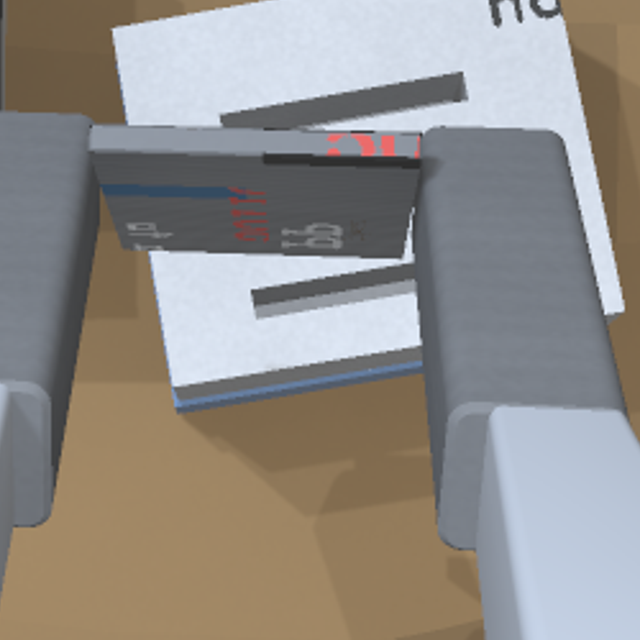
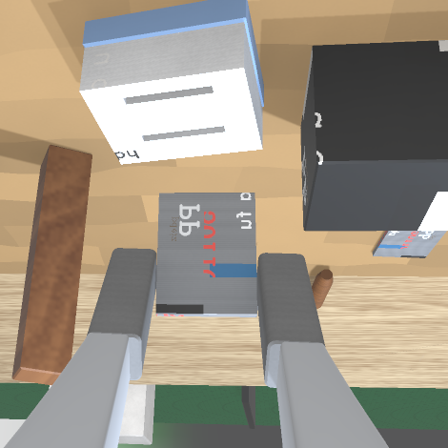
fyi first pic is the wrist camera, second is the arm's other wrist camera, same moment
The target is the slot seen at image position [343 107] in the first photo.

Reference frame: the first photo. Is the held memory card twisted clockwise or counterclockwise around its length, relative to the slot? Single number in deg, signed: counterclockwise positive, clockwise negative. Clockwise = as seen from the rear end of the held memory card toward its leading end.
-12.2

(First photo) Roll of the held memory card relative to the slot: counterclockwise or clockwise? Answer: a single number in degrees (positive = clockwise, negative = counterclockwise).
12.2

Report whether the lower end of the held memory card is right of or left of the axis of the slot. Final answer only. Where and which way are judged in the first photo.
Left

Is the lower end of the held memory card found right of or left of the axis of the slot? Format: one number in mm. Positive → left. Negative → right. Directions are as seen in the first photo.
8.6

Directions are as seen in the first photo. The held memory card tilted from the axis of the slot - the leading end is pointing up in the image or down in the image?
Down

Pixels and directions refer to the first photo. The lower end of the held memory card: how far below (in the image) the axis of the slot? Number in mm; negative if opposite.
19.1
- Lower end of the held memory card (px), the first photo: (262, 243)
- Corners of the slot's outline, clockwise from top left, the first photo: (219, 114), (463, 71), (468, 100), (224, 143)
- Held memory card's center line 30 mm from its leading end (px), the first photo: (254, 148)
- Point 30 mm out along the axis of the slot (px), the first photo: (356, 30)
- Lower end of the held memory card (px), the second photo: (206, 194)
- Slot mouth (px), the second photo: (183, 133)
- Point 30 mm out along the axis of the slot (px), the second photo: (178, 223)
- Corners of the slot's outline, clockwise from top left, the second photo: (141, 135), (223, 125), (225, 131), (144, 141)
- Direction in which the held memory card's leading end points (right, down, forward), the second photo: [0.04, -0.95, 0.32]
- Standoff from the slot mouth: 31.6 mm
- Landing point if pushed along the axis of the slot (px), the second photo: (209, 91)
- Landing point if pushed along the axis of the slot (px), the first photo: (261, 295)
